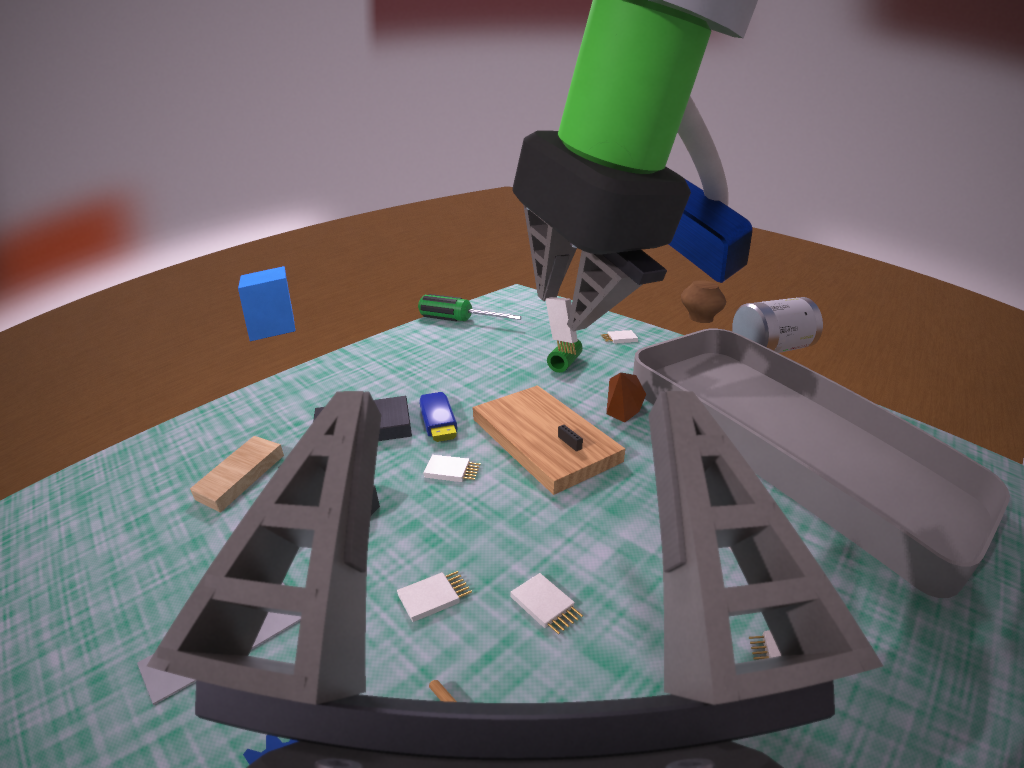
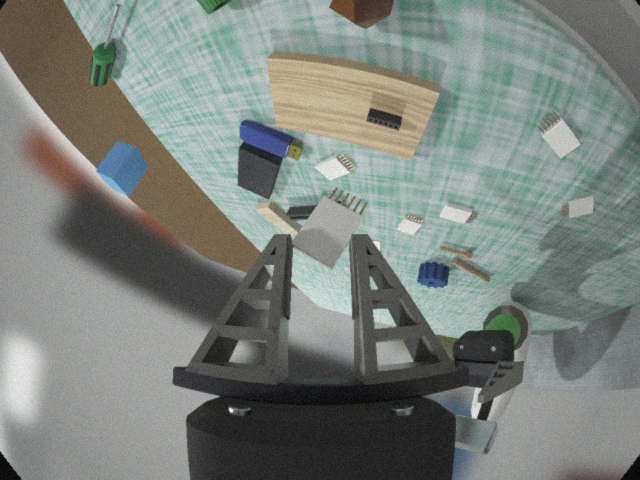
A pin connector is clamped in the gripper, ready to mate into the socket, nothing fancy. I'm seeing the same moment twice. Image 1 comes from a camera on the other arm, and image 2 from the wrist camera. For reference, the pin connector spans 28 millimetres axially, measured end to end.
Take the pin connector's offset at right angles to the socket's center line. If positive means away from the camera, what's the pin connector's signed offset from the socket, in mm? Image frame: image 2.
+1.0 mm

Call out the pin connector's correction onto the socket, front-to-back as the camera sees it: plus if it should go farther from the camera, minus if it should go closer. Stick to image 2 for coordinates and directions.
-1.0 mm

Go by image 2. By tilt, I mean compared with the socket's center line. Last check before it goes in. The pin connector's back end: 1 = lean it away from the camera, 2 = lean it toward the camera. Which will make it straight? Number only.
2

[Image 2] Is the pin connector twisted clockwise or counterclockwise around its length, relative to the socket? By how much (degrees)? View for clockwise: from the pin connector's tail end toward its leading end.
counterclockwise, 1°

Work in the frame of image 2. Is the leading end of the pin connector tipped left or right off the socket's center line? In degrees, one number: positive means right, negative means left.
13
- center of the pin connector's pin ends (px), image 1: (567, 352)
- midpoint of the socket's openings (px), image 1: (570, 431)
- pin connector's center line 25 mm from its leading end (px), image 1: (558, 304)
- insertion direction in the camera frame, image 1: [0.02, 0.87, 0.49]
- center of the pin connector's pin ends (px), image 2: (351, 195)
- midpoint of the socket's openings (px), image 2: (383, 123)
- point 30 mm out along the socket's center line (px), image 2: (372, 165)
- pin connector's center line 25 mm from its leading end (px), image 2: (316, 249)
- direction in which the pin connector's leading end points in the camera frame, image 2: [0.53, -0.79, 0.32]
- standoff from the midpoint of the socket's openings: 46.5 mm
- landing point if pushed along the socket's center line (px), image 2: (374, 122)
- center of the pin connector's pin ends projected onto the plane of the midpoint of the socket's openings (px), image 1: (564, 428)

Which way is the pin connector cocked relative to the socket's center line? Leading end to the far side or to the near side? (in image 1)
near side

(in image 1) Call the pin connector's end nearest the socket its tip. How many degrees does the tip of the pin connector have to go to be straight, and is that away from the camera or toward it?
9°, away from the camera
